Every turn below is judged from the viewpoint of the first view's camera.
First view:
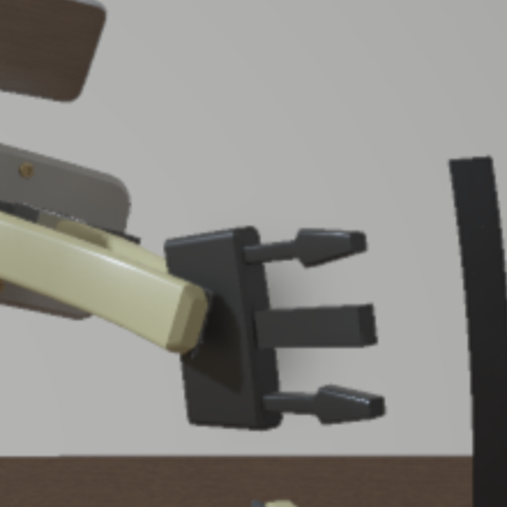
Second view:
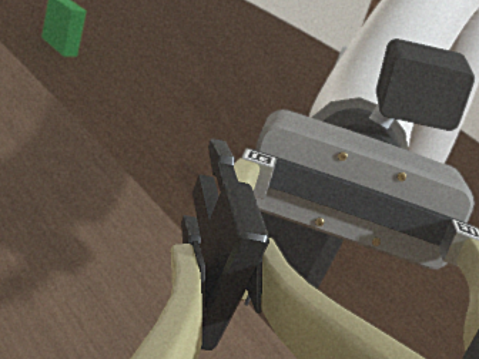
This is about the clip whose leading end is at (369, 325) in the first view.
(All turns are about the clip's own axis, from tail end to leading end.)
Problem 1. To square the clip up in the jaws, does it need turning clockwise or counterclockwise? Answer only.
Clockwise
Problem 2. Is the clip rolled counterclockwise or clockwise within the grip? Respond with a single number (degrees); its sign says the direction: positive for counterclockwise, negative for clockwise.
18
